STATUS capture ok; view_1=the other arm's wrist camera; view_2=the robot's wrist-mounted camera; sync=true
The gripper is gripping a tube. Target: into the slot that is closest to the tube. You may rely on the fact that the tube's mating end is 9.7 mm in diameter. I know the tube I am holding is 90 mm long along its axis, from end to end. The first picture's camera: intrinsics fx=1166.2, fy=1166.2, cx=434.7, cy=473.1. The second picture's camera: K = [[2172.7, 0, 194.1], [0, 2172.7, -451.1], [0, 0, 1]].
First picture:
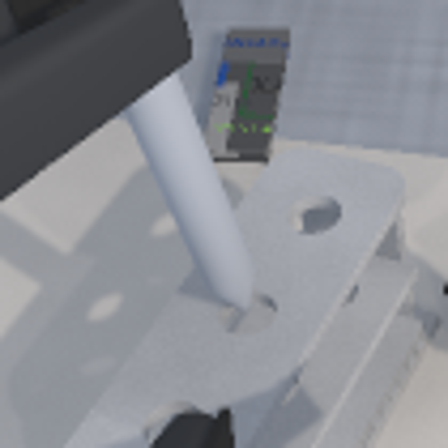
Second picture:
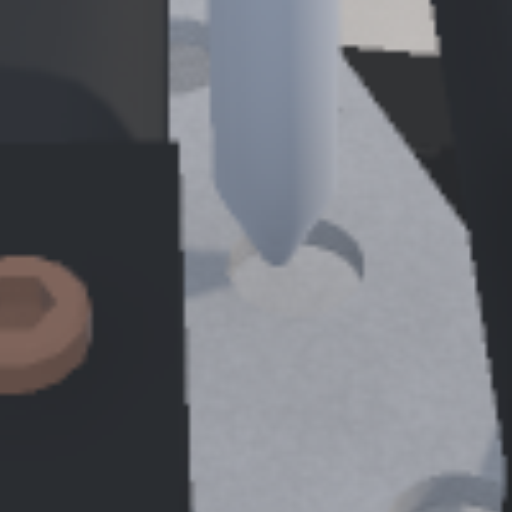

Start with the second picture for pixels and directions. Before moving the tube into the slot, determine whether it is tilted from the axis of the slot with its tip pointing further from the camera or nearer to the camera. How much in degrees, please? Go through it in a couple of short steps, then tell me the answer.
If it were straight, the tube would be seen about 46° from end-on
It's seen about 42° from end-on
Its rear end leans 46 - 42 = 4° nearer to the camera, so its tip points further from the camera
Answer: further, 4°
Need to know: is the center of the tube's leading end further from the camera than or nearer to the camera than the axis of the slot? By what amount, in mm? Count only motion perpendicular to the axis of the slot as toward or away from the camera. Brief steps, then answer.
The second picture: tip at (277, 253), slot at (296, 264)
The first picture: tip at (242, 305), slot at (248, 313)
Let g be the gap along the axis, d the offset away from the second picture's camera, and s the offset to the right in the second picture
s ≈ -1.5 mm
In the second picture it looks 0.8 mm out along the axis: 0.71 g + 0.7 d = 0.8
In the first picture it looks -0.6 mm across the axis (right is positive): 0.91 d + 0.42 s = -0.6
Solving: g = 1.1 mm, d = 0.0 mm
Answer: 0.0 mm
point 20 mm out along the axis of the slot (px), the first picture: (222, 235)
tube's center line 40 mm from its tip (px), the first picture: (171, 141)
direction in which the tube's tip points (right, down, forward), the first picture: [0.14, 0.52, 0.84]
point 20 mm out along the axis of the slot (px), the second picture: (294, 65)
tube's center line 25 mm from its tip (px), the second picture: (273, 15)
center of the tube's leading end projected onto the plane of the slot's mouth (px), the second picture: (277, 263)
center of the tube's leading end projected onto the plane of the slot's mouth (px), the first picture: (243, 309)
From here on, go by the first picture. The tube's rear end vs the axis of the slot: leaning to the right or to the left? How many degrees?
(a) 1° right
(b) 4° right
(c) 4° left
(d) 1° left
c
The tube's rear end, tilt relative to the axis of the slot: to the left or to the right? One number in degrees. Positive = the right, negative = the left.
-4
